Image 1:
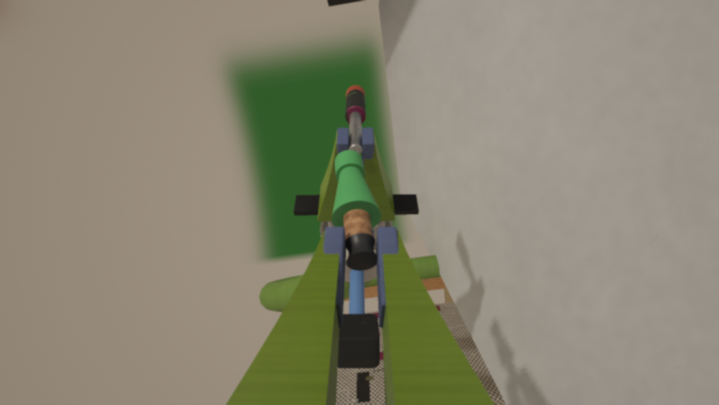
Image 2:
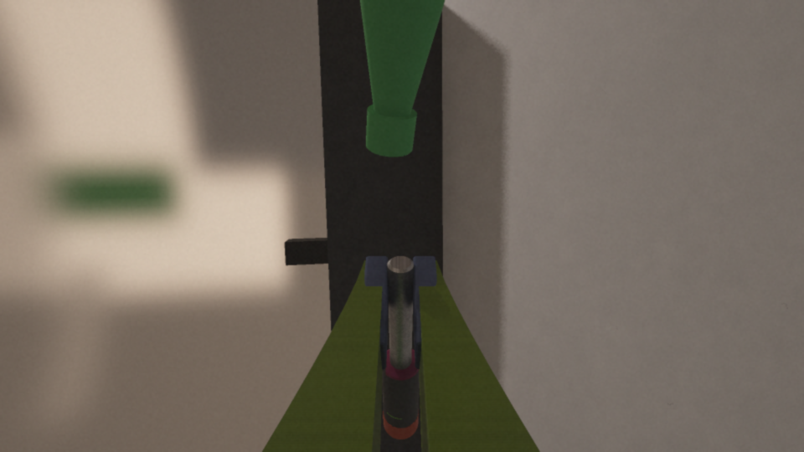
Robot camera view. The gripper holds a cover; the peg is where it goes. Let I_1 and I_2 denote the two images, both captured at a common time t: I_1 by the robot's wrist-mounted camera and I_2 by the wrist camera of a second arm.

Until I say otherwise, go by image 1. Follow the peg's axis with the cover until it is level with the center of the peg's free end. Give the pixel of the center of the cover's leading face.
x=349, y=130
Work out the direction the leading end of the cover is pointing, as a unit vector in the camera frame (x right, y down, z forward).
[-0.11, -0.70, 0.70]
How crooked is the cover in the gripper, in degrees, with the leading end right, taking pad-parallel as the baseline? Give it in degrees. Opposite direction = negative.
-7
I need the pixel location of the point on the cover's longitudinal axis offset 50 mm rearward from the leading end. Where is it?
x=358, y=229
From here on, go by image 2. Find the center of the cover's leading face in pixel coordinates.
x=389, y=147
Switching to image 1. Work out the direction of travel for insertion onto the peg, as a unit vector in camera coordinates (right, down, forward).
[-0.01, -0.65, 0.76]
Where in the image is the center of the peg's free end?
x=355, y=150
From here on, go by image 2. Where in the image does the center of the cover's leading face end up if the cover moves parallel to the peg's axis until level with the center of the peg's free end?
x=390, y=238
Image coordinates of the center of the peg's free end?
x=400, y=262
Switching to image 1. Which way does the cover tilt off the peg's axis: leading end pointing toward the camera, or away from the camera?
Toward
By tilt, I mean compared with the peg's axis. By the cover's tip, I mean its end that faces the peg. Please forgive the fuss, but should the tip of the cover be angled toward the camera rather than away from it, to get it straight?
No
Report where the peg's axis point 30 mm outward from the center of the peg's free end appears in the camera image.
x=355, y=176
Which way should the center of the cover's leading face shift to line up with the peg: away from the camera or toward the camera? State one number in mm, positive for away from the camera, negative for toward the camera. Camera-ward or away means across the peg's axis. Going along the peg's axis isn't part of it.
+15.0
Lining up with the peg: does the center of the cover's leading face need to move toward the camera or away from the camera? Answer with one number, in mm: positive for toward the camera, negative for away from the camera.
-15.0
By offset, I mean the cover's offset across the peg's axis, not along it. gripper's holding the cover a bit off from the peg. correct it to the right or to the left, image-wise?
to the right
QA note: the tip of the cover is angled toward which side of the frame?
Left
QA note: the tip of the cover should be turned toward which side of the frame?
Right
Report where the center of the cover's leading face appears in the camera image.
x=348, y=161
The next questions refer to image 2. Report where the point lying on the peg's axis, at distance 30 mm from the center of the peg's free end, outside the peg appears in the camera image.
x=400, y=184
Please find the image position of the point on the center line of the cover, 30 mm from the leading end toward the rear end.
x=397, y=47
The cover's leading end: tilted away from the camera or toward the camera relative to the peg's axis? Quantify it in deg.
Away, 5°
